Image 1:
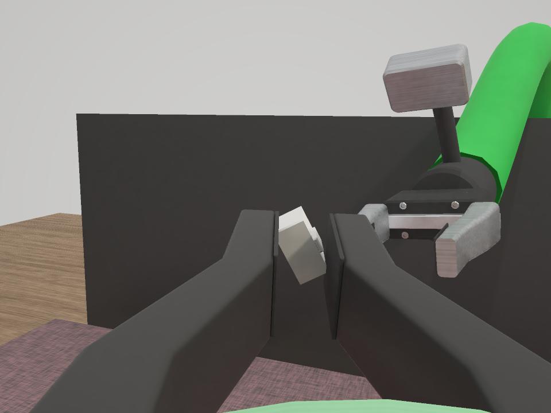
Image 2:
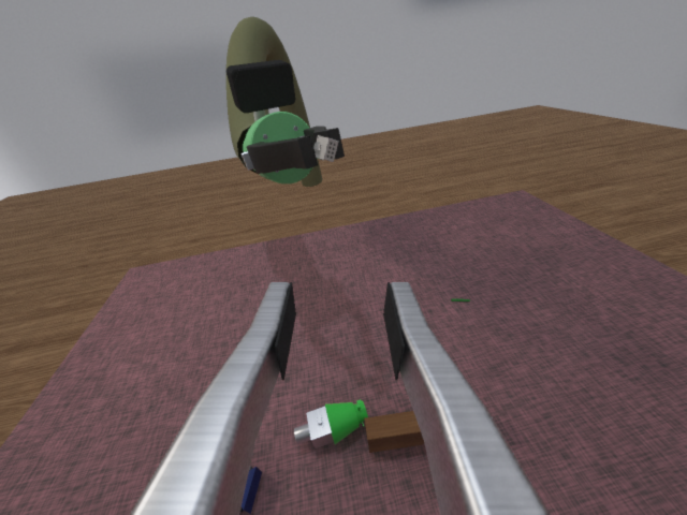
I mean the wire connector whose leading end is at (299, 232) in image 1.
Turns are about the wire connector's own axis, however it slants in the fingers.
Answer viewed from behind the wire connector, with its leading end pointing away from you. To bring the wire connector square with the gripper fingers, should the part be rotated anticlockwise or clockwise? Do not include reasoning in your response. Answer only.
clockwise
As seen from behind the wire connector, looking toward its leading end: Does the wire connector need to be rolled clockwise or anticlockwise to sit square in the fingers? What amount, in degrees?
29.3° clockwise
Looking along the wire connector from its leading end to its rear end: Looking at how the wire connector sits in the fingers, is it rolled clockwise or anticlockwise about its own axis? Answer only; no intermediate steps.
clockwise
